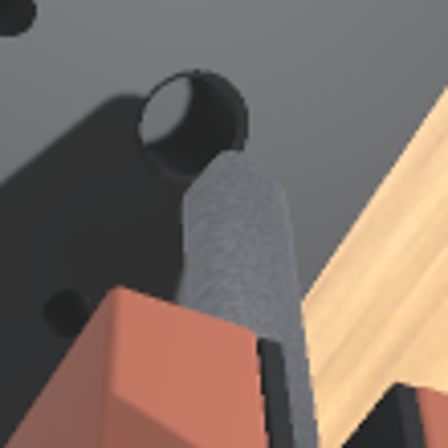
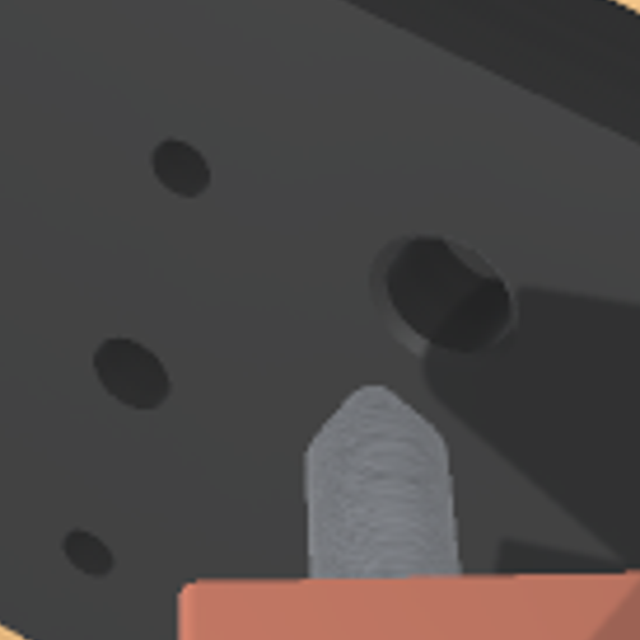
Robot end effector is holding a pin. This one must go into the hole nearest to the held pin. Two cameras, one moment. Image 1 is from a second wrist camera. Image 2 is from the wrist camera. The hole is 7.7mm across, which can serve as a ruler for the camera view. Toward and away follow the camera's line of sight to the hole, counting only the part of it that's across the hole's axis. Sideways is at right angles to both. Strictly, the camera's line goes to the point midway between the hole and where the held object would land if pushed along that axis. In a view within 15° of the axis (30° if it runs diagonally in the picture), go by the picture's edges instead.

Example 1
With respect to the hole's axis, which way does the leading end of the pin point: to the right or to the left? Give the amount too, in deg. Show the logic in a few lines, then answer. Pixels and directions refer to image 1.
Leading end at (230, 164)
10 mm back along its center line: (240, 263)
If it were straight, that would be at (275, 205)
The difference has a component of 29.2 px to the left
At about 14.22 px/mm, that's 29.2 / 14.22 = 2.1 mm
Its tail end leans asin(2.1 / 10) = 12° that way, so its leading end points to the right
Answer: 12° right

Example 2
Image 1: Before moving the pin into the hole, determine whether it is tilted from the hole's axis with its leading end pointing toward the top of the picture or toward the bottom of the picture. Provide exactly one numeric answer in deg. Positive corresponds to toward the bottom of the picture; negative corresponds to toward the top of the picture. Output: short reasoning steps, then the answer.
Leading end at (230, 164)
10 mm back along its center line: (240, 263)
If it were straight, that would be at (275, 205)
The difference has a component of 59.9 px toward the bottom of the picture
At about 14.23 px/mm, that's 59.9 / 14.23 = 4.2 mm
Its tail end leans asin(4.2 / 10) = 25° that way, so its leading end points toward the top of the picture
Answer: -25
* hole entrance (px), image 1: (192, 128)
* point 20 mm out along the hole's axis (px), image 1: (277, 206)
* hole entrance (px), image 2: (443, 302)
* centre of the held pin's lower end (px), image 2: (372, 403)
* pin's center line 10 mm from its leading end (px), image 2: (382, 537)
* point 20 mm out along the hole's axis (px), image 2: (284, 522)
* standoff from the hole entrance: 9.7 mm
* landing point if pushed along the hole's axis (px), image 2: (444, 302)
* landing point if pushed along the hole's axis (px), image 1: (191, 129)
